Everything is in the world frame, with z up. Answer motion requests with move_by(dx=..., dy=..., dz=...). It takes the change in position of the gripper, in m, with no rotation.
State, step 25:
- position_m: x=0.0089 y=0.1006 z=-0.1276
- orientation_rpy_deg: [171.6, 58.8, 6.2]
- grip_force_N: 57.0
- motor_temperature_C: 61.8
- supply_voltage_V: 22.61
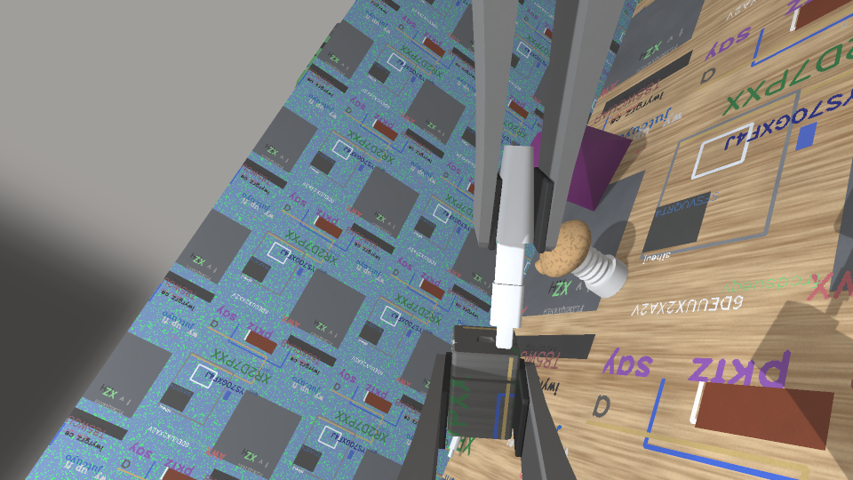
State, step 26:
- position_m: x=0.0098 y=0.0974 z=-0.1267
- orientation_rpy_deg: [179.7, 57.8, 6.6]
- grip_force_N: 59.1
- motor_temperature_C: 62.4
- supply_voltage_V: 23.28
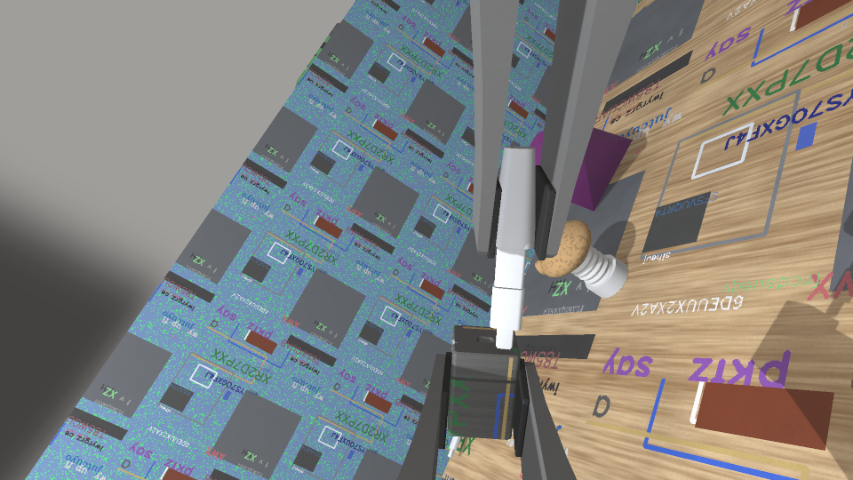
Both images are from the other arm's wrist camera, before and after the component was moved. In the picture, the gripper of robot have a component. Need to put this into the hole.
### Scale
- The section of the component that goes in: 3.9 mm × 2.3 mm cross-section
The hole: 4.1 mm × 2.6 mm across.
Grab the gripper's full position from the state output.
x=0.0098 y=0.0974 z=-0.1267
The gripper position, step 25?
x=0.0089 y=0.1006 z=-0.1276
